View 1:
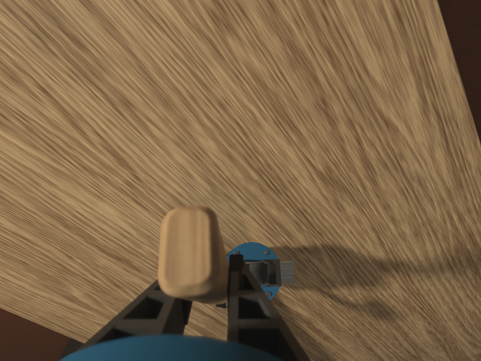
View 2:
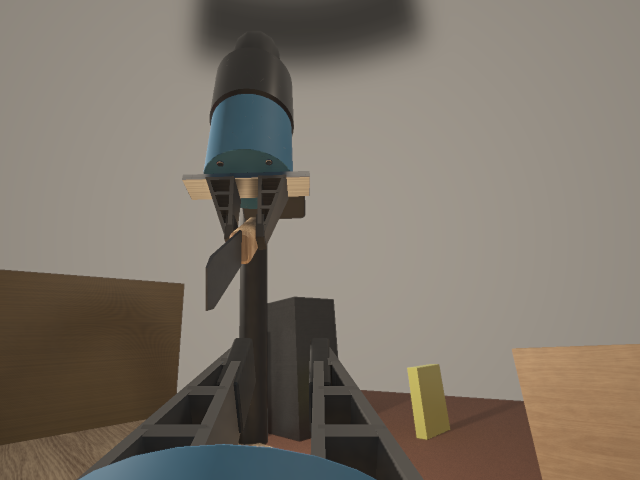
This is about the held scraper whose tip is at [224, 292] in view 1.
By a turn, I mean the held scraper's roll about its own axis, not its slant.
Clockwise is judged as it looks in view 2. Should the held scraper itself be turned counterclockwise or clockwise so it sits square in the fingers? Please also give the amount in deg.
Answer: Counterclockwise, 6°
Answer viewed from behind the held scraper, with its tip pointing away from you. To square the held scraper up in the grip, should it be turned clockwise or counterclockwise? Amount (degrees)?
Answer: Clockwise, 6°
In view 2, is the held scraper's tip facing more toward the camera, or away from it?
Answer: Toward
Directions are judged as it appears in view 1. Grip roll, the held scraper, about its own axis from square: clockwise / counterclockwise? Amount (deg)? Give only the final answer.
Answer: Counterclockwise, 6°
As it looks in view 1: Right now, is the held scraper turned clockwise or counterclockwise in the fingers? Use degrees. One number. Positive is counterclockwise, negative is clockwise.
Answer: 6
